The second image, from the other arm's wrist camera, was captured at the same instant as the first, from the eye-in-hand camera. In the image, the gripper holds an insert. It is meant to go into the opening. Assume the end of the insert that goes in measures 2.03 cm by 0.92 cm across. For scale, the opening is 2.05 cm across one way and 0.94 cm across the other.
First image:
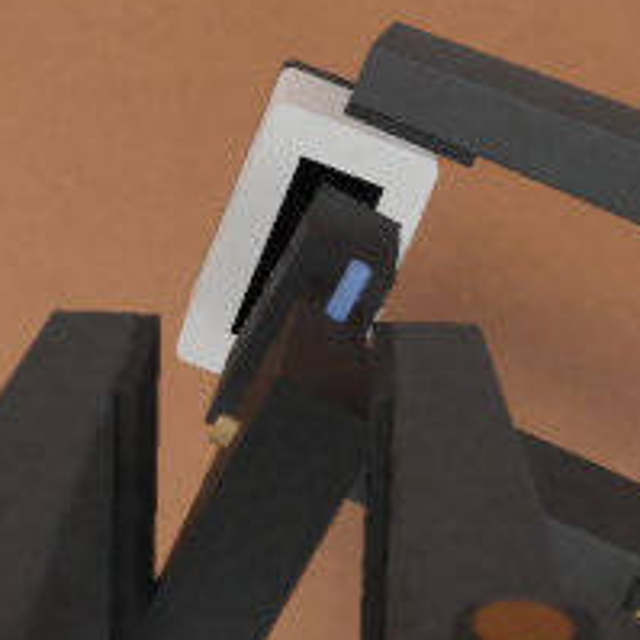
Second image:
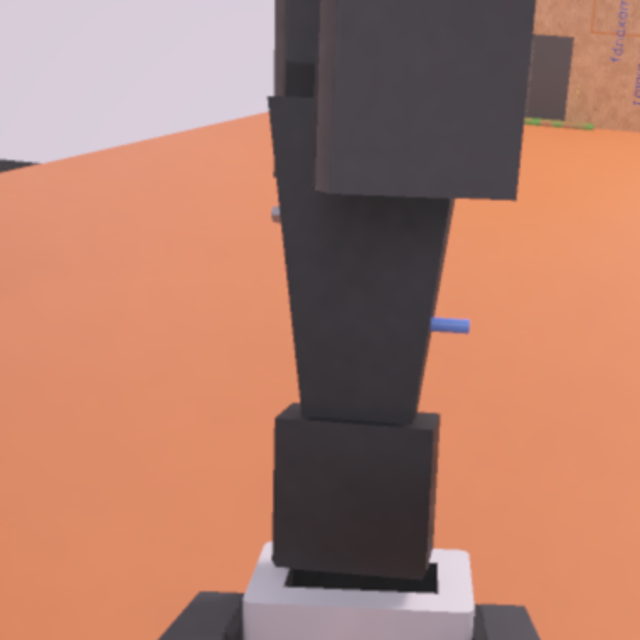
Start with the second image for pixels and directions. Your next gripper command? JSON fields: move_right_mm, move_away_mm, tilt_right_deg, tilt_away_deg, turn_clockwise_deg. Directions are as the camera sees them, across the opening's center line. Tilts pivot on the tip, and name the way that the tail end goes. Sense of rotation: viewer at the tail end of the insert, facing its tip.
{"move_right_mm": 1.3, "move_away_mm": 1.5, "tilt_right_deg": 0, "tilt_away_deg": -3, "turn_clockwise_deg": -6}

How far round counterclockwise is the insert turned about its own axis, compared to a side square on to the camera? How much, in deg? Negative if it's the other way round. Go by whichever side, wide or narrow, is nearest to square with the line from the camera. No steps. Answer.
-9.8

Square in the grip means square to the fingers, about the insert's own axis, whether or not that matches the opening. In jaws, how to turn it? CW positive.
-26.2°

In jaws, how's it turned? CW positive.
+26.2°

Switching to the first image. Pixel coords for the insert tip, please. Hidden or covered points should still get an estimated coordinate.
(315, 284)

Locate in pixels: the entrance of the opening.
(306, 260)

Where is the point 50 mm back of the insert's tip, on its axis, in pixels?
(264, 490)

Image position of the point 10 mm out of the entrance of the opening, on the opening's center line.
(303, 291)

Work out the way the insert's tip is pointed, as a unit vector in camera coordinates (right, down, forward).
[0.04, -0.11, 0.99]

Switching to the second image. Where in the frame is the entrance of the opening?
(363, 574)

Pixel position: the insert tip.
(354, 560)

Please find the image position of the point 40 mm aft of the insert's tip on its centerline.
(365, 262)

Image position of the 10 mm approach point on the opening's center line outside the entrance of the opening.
(366, 506)

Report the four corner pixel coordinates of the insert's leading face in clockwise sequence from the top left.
(292, 542), (429, 554), (422, 580), (275, 567)

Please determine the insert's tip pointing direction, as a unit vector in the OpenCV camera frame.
[-0.05, 0.98, 0.19]

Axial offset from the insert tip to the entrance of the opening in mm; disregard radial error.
3 mm

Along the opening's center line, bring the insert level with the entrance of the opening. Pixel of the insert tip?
(353, 579)

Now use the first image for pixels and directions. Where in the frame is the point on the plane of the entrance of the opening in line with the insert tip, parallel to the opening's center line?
(316, 276)
